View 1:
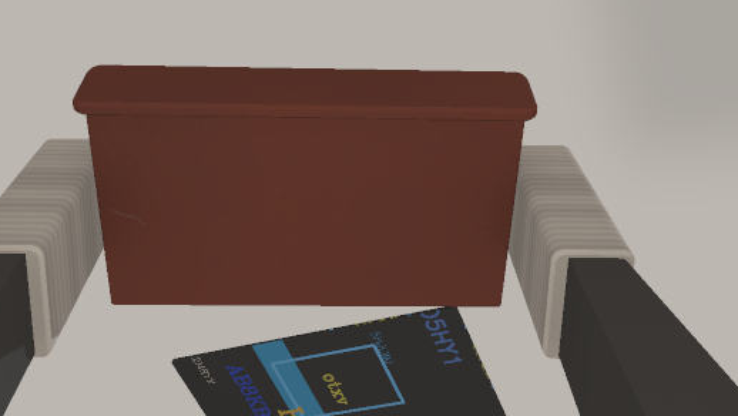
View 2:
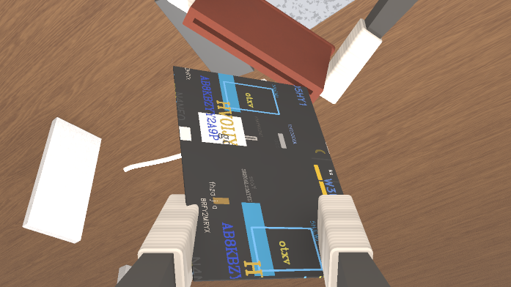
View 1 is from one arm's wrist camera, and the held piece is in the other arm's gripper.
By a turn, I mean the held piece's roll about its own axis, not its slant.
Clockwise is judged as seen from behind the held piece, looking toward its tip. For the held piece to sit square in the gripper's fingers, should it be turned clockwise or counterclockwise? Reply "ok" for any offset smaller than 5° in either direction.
counterclockwise
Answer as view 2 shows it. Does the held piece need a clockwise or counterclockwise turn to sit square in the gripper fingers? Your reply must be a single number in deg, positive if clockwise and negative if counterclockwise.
-20
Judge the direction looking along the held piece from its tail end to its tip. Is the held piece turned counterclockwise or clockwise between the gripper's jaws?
clockwise
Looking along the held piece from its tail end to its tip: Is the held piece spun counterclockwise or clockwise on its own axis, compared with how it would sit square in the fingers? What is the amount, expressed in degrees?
20° clockwise
